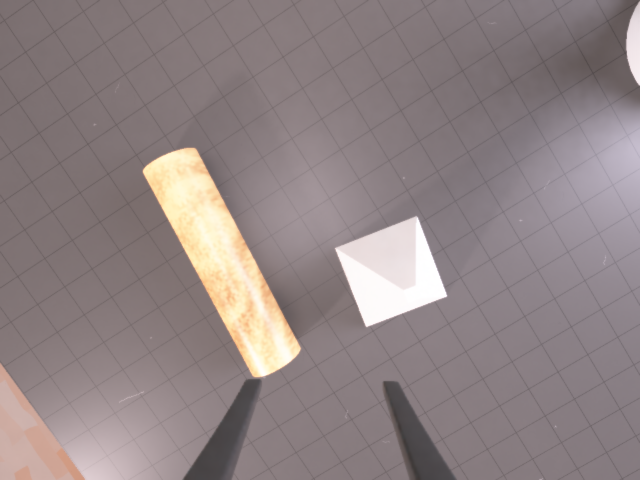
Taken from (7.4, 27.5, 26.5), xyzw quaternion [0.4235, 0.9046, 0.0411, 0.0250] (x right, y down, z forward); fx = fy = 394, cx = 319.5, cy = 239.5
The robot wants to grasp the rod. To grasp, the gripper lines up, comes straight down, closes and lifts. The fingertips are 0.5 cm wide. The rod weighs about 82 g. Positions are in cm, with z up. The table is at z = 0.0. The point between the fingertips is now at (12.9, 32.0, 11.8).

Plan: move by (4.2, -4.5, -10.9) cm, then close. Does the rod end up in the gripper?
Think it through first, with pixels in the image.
Open fingertips: (196, 314) and (266, 314)
Their height above the table: 1.0 cm
Way in: a finger hits the rod at (260, 329).
Answer: No.
